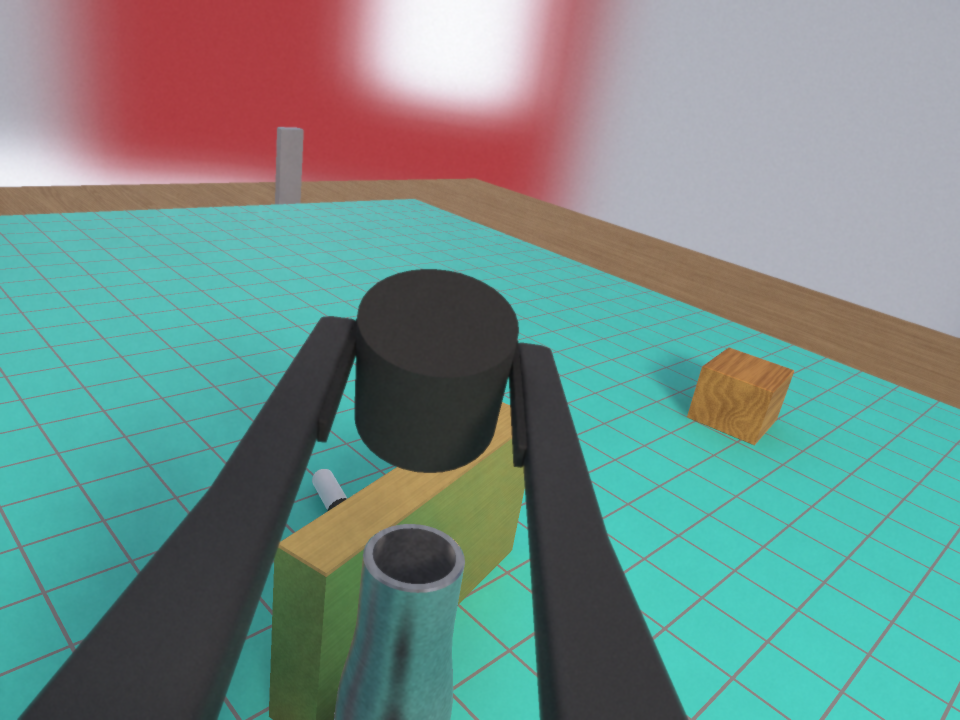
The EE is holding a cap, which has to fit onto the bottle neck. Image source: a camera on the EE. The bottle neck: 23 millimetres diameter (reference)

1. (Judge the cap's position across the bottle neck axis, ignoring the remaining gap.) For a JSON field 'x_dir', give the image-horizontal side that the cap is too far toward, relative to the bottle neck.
left
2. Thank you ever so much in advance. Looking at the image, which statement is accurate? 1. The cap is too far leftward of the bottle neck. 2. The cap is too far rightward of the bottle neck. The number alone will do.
1
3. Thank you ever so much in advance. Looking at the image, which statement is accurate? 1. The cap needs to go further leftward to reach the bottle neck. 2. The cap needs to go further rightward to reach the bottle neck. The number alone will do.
2
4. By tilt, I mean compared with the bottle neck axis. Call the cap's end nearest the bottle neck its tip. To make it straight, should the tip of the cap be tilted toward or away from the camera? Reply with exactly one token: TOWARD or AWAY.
TOWARD
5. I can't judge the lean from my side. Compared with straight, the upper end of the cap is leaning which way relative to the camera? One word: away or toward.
toward
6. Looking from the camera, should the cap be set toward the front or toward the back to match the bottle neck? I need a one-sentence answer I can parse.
It should be set toward the back.
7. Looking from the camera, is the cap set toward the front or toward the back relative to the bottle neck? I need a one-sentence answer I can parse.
It is set toward the front.
